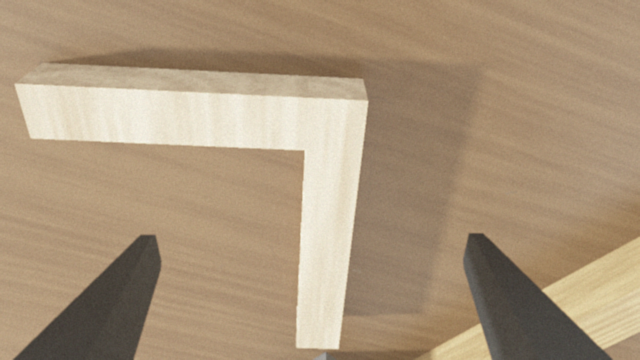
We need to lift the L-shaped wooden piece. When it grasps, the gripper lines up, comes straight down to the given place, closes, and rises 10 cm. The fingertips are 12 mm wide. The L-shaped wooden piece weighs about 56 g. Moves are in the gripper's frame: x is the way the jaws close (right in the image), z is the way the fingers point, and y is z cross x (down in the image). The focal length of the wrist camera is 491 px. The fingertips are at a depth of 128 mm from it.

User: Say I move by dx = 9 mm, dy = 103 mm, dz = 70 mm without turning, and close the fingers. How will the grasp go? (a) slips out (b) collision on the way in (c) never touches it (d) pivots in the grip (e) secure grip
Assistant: e
